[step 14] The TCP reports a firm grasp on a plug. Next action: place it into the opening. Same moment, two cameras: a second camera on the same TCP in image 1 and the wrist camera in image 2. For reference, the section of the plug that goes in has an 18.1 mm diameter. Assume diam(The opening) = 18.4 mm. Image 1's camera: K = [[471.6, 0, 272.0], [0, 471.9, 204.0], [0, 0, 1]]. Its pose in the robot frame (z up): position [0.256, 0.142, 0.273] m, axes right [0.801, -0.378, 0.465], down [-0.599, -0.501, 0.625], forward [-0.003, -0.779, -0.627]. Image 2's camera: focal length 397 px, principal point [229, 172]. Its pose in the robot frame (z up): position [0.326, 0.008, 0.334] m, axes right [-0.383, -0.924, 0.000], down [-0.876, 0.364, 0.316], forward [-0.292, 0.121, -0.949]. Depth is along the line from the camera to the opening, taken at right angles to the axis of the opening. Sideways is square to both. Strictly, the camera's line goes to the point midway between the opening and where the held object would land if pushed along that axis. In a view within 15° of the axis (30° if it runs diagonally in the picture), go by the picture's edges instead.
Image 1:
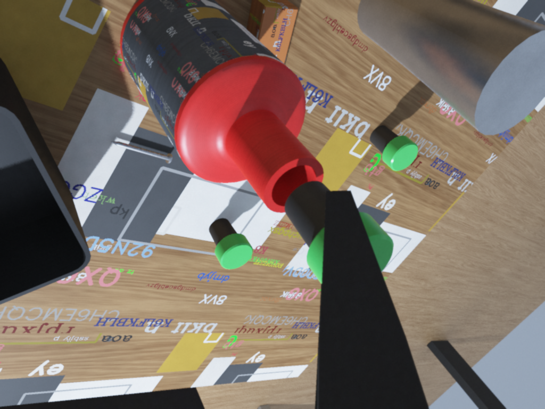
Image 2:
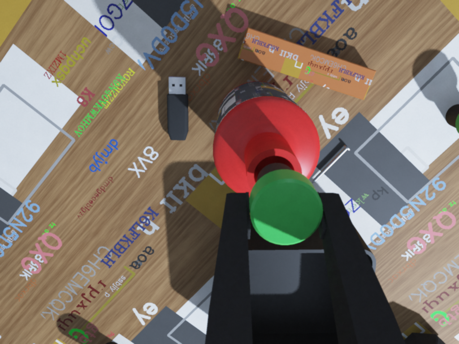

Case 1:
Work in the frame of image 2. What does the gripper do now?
It's lined up and straight, so push it straight in.
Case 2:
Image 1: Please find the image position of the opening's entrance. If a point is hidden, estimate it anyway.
[294, 186]
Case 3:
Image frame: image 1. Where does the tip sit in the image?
[305, 200]
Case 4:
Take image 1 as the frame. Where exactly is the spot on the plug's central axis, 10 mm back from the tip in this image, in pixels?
[320, 218]
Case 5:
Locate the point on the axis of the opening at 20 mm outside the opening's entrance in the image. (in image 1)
[324, 222]
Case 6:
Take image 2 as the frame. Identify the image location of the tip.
[276, 181]
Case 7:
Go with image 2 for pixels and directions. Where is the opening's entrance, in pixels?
[274, 175]
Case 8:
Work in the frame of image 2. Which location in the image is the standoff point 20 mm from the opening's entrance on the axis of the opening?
[279, 191]
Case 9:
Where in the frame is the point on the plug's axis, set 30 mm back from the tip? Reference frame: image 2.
[285, 210]
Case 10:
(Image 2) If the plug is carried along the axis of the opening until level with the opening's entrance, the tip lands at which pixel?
[274, 175]
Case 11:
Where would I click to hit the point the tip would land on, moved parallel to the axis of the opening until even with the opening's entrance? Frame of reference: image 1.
[294, 186]
